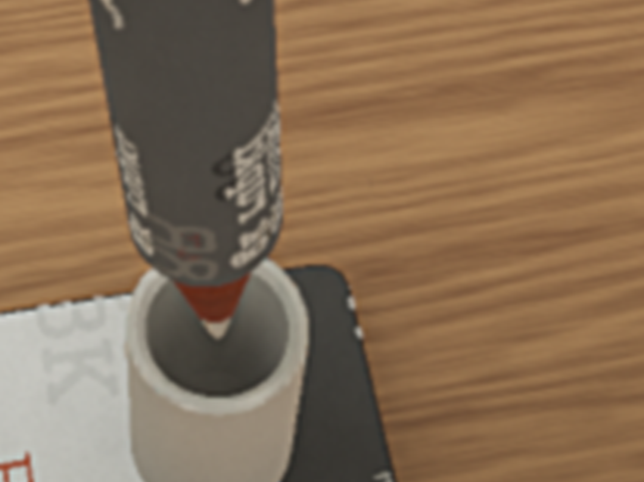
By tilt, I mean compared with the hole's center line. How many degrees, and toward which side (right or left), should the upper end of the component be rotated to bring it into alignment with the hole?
4° to the right
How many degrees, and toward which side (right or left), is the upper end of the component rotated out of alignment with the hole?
4° to the left
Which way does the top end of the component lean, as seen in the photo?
Left
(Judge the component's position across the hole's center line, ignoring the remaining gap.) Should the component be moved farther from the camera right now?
Yes
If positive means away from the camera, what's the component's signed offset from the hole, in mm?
-2.0 mm
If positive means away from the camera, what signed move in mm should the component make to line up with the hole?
+2.0 mm
